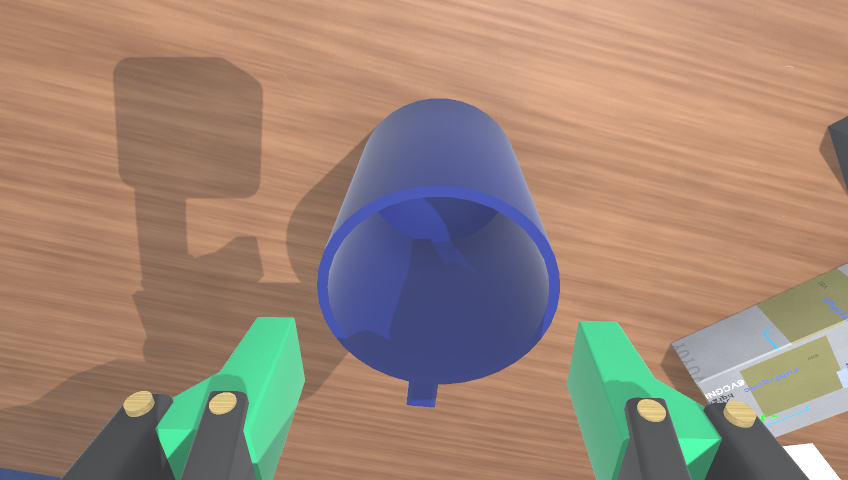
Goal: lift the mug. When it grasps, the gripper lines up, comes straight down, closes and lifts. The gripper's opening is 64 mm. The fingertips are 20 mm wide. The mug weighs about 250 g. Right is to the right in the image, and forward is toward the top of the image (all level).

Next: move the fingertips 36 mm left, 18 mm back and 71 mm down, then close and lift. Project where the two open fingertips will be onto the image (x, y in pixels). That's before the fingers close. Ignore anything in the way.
(256, 255) and (424, 257)

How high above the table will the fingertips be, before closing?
76 mm

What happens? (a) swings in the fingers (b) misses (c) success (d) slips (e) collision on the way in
c

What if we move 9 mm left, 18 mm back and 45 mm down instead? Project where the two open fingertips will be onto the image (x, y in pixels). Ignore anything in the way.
(314, 297) and (505, 299)

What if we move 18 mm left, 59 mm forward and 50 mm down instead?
(252, 54) and (493, 54)

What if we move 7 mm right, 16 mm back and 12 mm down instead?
(345, 364) and (580, 368)

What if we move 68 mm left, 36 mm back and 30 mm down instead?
(132, 367) and (325, 369)

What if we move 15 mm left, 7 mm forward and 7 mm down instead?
(242, 309) and (506, 312)

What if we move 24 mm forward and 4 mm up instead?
(280, 275) and (594, 278)

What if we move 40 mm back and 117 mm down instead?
(369, 246) and (502, 247)
